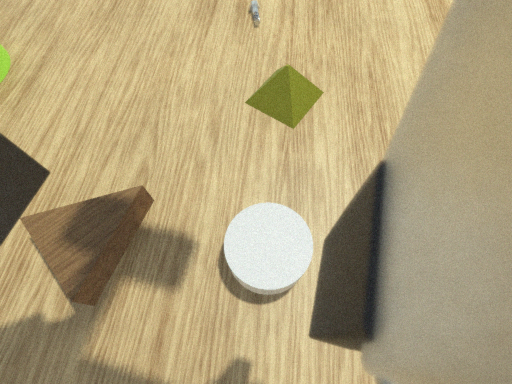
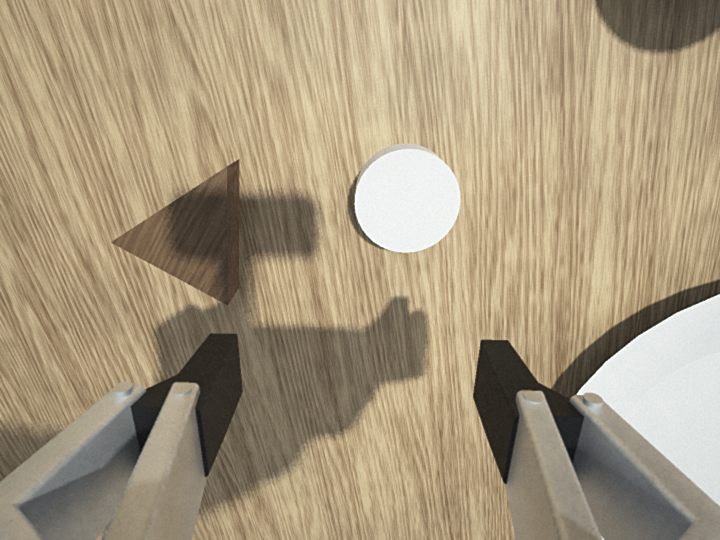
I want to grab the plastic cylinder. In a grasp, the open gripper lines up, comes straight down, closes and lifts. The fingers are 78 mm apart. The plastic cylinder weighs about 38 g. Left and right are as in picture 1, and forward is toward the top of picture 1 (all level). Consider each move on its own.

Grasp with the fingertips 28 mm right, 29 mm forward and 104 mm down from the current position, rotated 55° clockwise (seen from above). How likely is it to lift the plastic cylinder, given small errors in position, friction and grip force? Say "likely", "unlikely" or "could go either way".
likely

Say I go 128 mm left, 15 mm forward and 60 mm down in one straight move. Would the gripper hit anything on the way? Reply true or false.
false

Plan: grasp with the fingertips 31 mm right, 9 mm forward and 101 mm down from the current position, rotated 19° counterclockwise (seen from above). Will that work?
Yes

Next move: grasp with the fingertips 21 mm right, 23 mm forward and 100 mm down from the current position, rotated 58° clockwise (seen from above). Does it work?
Yes.

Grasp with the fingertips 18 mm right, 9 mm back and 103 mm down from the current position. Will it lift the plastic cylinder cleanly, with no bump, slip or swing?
No

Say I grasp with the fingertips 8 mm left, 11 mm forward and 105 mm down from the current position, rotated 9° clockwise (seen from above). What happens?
A finger hits the plastic cylinder on the way in.

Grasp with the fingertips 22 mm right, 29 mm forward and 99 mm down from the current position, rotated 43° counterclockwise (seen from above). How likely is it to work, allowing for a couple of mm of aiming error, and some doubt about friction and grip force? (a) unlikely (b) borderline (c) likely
c
